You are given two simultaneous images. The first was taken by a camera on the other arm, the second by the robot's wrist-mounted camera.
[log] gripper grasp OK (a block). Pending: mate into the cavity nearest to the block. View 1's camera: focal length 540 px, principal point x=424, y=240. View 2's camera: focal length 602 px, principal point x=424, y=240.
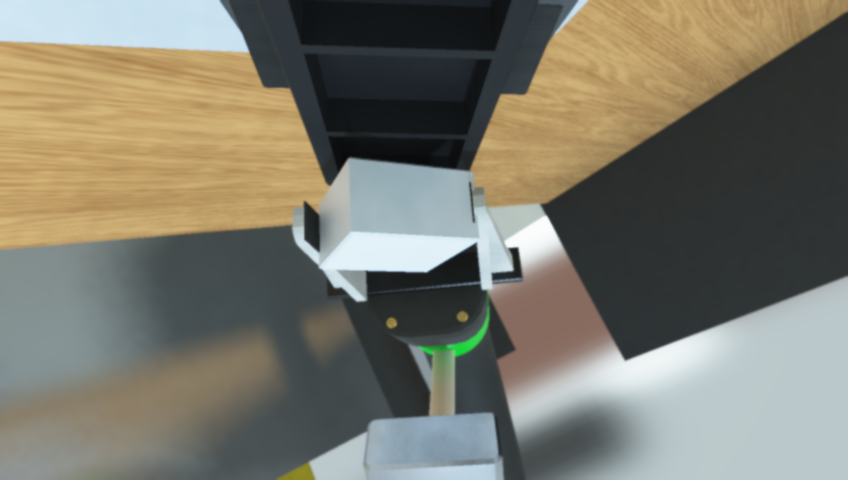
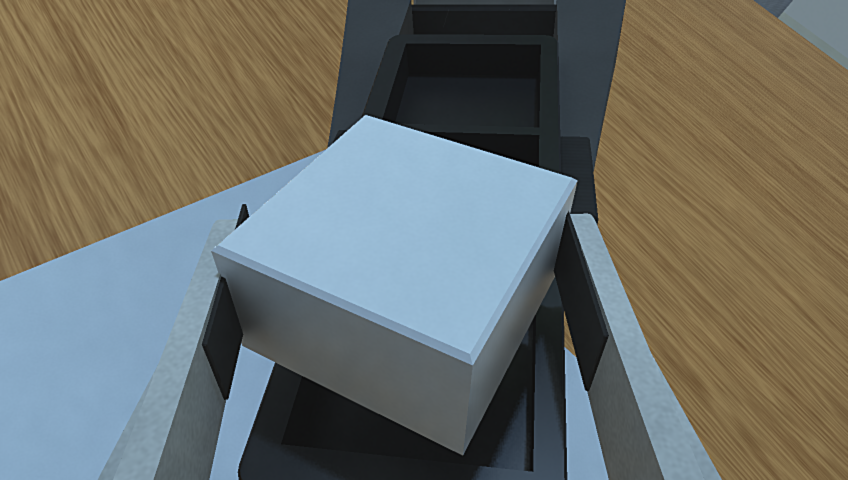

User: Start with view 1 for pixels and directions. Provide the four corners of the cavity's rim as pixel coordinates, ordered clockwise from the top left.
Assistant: x=327, y=136, x=465, y=139, x=451, y=183, x=340, y=180
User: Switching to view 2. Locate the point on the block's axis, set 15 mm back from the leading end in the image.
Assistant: x=407, y=251
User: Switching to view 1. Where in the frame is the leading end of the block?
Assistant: x=391, y=188
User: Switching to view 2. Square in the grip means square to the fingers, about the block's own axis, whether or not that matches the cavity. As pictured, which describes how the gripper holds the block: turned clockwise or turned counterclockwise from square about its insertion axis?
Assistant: It's held turned clockwise from square.
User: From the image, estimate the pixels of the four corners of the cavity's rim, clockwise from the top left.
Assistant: x=339, y=257, x=536, y=269, x=533, y=471, x=280, y=444
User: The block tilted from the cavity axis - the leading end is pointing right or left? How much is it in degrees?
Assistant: 4.9° left
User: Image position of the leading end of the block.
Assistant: x=408, y=311
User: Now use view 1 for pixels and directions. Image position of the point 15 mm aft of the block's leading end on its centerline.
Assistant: x=393, y=229
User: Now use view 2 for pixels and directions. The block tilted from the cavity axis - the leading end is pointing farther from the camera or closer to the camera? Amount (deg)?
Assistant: 3.0° closer
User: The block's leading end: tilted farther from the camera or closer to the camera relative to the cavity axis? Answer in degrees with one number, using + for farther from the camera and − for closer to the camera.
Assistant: -3.0
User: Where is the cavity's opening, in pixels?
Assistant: x=421, y=348
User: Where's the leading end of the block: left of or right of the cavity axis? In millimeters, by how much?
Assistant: 1.4 mm left
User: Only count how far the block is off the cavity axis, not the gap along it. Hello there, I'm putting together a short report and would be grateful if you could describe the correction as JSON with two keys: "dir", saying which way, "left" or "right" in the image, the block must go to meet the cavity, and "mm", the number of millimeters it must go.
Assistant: {"dir": "right", "mm": 1.4}
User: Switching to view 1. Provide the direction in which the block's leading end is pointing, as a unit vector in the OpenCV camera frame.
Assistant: [-0.07, -0.96, 0.28]
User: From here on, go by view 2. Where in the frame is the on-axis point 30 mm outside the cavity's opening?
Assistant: x=407, y=241
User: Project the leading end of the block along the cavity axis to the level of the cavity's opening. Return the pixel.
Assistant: x=412, y=341
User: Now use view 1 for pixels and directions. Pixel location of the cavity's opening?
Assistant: x=396, y=162
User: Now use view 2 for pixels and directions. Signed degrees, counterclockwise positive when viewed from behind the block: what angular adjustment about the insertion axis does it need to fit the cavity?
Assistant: +19.9
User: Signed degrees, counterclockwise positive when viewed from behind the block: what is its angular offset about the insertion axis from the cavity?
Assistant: -19.9
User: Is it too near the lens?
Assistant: No
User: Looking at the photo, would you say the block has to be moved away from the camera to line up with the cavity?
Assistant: No
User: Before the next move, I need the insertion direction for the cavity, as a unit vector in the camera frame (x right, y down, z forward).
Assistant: [0.07, 0.68, 0.73]
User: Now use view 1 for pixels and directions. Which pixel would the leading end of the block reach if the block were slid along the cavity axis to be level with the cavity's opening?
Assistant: x=391, y=160
